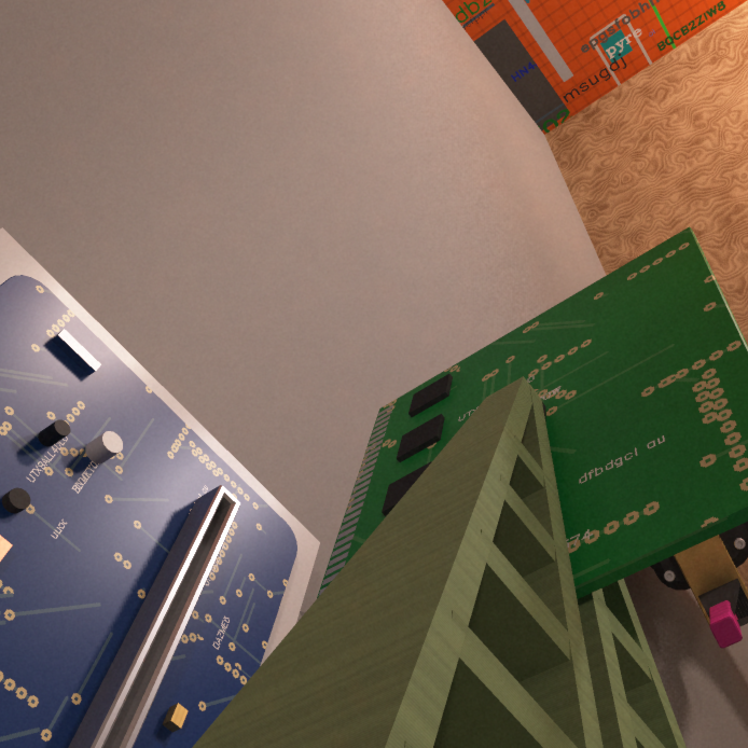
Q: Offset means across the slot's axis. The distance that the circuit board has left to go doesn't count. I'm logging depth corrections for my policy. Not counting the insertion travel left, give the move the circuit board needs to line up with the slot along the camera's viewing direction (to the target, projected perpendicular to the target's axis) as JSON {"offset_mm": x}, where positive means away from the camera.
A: {"offset_mm": 0.9}
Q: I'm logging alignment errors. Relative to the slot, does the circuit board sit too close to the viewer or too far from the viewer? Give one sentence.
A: It sits too close to the viewer.
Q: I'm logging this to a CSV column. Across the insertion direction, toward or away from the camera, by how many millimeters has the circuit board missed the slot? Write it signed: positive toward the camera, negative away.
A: 0.9
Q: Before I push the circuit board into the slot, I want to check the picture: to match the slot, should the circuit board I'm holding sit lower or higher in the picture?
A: lower
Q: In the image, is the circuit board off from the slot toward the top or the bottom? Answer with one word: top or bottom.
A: top
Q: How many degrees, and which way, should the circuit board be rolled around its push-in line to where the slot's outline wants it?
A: 3° counterclockwise.
